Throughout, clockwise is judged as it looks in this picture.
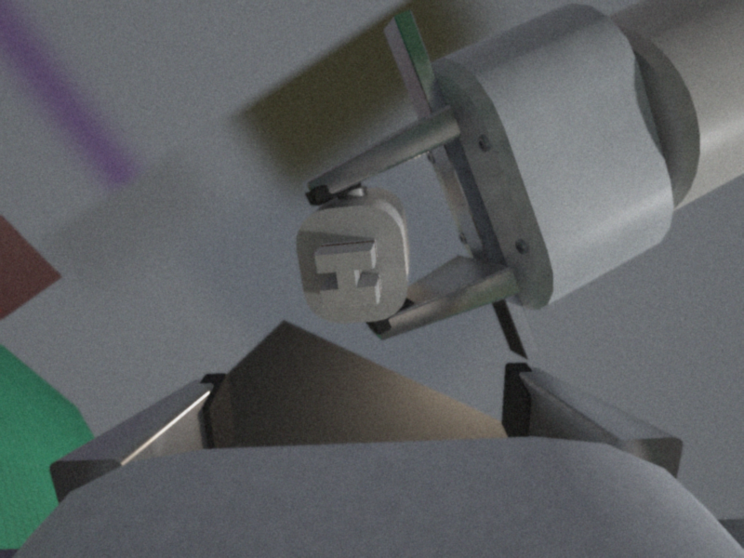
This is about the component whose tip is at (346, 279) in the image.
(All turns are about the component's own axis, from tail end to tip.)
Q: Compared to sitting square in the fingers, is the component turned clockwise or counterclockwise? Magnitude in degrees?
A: 17.3° clockwise
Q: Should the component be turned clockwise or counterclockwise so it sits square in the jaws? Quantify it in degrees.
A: 17.3° counterclockwise
